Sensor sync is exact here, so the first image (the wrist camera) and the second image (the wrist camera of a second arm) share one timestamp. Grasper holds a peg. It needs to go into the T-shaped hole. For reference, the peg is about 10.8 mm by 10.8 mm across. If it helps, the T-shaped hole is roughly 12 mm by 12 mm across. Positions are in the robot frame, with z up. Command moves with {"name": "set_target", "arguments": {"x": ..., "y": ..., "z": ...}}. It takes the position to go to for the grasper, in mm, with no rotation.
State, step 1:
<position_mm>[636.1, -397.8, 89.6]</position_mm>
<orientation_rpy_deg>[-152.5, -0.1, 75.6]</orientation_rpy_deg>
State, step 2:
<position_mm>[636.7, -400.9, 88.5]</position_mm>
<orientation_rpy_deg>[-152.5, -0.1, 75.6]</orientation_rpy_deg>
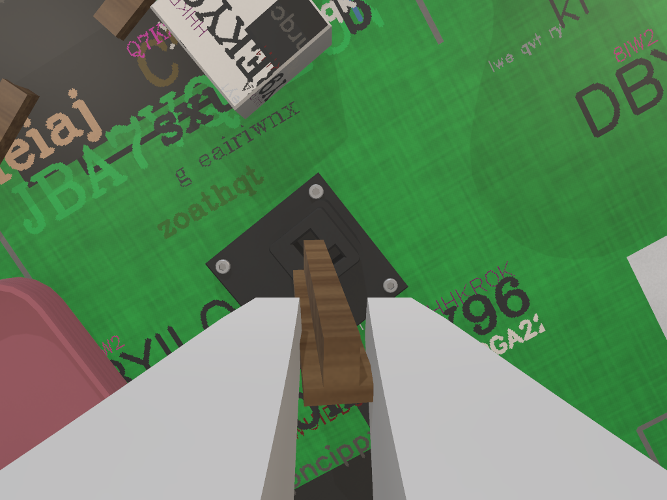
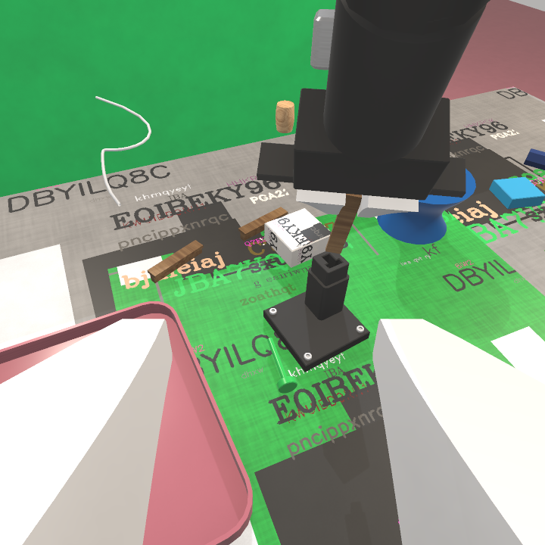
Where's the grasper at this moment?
[636.7, -400.9, 88.5]
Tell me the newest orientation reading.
[-152.5, -0.1, 75.6]
